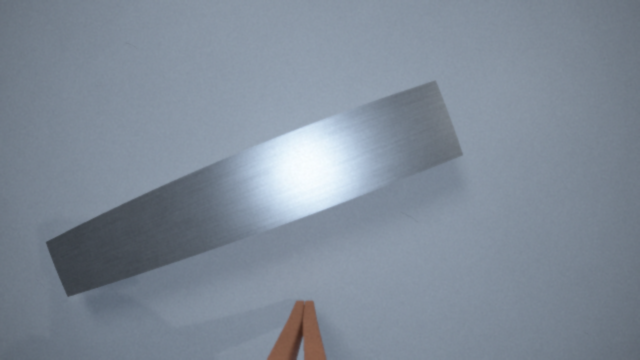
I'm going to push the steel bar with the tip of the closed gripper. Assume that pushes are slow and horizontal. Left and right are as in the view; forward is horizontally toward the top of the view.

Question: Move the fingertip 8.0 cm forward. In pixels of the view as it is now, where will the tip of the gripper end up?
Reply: (303, 144)

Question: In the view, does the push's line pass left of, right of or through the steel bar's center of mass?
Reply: Right of it

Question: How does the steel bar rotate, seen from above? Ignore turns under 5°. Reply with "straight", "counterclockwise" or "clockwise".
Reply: counterclockwise

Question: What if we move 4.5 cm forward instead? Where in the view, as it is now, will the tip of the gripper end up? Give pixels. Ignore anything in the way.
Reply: (304, 221)

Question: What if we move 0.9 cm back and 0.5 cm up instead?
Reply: (304, 330)
